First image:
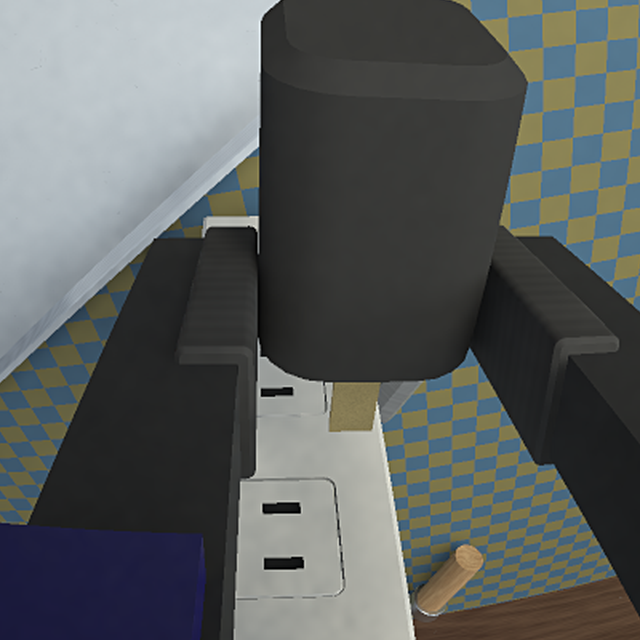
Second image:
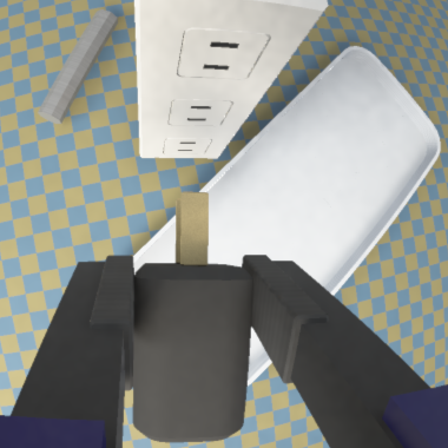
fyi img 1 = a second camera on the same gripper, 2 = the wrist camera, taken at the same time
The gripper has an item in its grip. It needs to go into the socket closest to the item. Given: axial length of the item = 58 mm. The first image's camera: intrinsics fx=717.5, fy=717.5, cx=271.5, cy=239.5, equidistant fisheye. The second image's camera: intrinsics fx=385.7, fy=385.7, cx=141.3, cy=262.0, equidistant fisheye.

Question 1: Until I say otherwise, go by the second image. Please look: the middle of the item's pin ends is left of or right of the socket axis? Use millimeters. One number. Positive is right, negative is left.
-9
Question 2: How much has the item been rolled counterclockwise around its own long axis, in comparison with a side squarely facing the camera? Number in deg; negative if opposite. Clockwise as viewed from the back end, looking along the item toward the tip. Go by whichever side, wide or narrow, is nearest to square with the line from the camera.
-7.7
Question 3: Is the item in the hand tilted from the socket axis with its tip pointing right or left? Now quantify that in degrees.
1.5 deg right
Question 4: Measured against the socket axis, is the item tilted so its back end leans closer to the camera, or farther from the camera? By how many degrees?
1.3 deg farther
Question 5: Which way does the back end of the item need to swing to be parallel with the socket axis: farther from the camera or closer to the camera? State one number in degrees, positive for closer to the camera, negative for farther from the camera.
+1.3
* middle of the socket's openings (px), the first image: (282, 535)
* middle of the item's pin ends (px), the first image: (346, 398)
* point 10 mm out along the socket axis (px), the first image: (283, 507)
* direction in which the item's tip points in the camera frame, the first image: [-0.02, 0.83, 0.56]
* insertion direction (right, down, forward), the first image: [0.00, 0.81, 0.58]
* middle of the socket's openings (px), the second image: (220, 56)
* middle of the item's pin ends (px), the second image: (191, 195)
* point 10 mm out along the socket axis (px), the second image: (222, 88)
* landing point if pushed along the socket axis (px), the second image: (186, 56)
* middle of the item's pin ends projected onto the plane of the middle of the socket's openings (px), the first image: (330, 530)
